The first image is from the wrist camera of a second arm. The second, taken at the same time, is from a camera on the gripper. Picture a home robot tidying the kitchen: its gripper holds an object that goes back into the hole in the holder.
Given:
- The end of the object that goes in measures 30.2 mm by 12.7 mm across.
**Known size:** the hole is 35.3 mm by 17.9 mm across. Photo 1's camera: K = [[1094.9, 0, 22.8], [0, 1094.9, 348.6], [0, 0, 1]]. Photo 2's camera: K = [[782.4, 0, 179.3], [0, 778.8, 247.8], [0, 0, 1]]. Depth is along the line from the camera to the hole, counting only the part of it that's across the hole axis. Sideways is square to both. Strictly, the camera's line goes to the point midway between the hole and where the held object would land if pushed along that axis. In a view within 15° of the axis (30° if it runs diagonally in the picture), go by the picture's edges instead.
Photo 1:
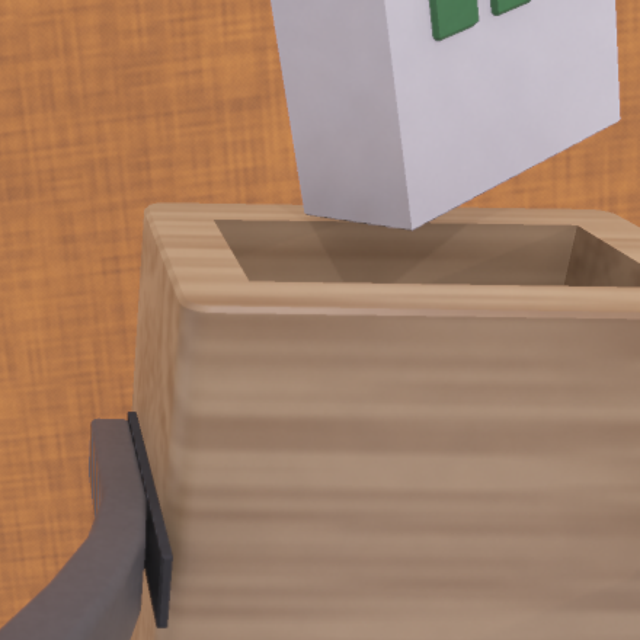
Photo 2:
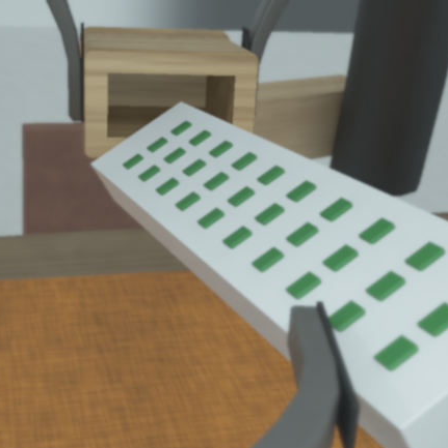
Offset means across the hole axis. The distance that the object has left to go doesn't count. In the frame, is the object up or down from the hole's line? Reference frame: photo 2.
It's down from the line in the frame.
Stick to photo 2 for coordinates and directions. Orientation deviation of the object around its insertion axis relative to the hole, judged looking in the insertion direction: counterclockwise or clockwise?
counterclockwise
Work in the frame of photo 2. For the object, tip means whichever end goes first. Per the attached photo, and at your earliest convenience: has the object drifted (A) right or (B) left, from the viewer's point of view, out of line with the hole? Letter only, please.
B
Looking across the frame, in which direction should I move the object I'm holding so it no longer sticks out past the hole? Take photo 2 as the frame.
To the right.
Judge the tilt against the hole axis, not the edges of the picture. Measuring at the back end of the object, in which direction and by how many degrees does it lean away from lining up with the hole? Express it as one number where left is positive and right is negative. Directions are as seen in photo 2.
-15°
